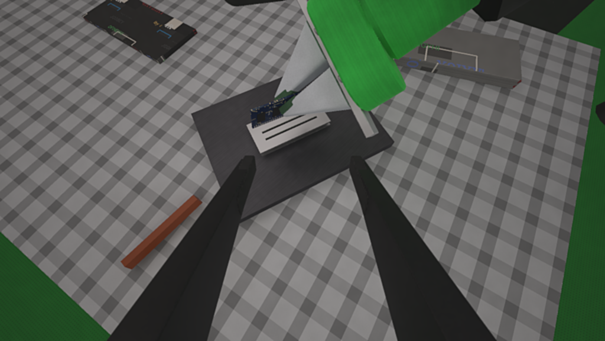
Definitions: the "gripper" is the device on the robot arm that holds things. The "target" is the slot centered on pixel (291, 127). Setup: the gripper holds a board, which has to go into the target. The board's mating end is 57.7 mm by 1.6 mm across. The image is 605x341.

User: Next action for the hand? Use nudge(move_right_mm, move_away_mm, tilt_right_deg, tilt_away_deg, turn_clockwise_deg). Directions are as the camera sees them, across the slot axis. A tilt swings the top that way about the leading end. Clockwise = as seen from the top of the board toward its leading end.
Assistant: nudge(8.2, 2.5, -10, 11, 1)
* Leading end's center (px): x=281, y=116
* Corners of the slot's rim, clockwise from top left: x=265, y=138, x=315, y=116, x=316, y=117, x=266, y=140
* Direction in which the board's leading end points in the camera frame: [-0.19, 0.22, 0.96]
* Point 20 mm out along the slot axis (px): x=290, y=115
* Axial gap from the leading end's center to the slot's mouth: 24.2 mm
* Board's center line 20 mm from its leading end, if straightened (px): x=278, y=102
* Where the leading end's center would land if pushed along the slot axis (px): x=284, y=131
